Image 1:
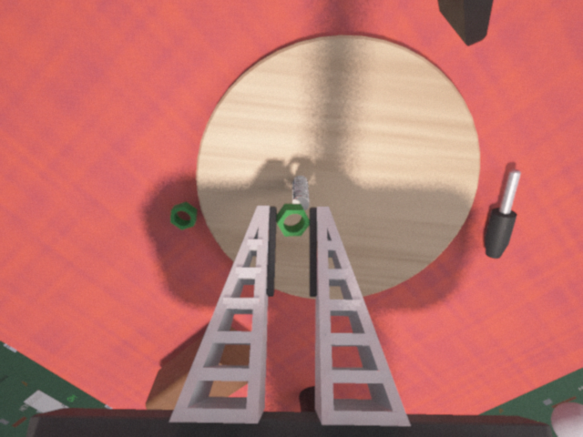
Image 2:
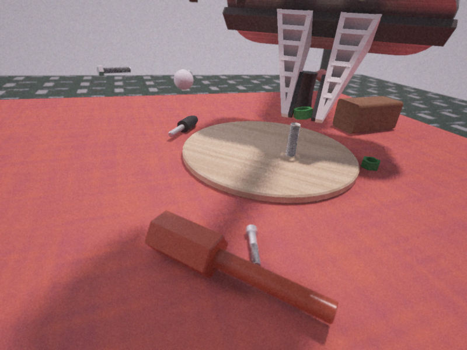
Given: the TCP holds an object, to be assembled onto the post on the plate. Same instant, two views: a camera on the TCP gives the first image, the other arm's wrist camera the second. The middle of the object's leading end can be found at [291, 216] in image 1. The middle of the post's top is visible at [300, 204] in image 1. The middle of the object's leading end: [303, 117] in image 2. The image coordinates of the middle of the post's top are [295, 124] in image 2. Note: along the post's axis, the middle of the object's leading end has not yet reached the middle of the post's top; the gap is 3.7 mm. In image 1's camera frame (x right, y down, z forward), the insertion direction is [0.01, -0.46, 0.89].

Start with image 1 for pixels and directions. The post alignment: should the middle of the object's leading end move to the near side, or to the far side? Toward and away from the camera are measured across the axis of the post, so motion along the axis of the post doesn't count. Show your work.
Image 1: leading end at [291, 216], post at [300, 204]
Image 2: leading end at [303, 117], post at [295, 124]
Let g be the gap along the axis, d the offset away from image 1's camera, and s the offset to the right in image 1
s ≈ -3.3 mm
In image 1 it looks 3.8 mm out along the axis: 0.43 g + 0.9 d + 0.03 s = 3.8
In image 2 it looks 4.2 mm out along the axis: 0.95 g + 0.3 d + 0.03 s = 4.2
Solving: g = 3.7 mm, d = 2.6 mm
Answer: Near side
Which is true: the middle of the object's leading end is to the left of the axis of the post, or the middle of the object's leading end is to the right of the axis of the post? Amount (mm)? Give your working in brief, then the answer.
Leading end at [291, 216], post at [300, 204]
Gap along the axis ≈ 3.7 mm
Pushed straight on, it lands at [291, 211]
Its miss has a component of 9.6 px left
Scale that way ≈ 2.93 px/mm
Offset = 9.6 / 2.93 = 3.3 mm
Answer: Left, 3.3 mm
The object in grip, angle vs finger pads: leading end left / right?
Left
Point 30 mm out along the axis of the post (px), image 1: [302, 252]
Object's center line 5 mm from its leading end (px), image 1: [294, 223]
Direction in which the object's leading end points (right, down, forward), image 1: [-0.18, -0.47, 0.87]
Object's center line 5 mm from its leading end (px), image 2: [302, 108]
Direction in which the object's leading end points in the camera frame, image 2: [0.12, 0.90, 0.42]
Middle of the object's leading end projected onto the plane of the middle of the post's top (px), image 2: [301, 123]
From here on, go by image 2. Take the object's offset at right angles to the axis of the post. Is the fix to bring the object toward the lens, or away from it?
Toward the lens, 2.3 mm.
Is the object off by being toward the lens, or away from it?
Away from the lens, 2.3 mm.
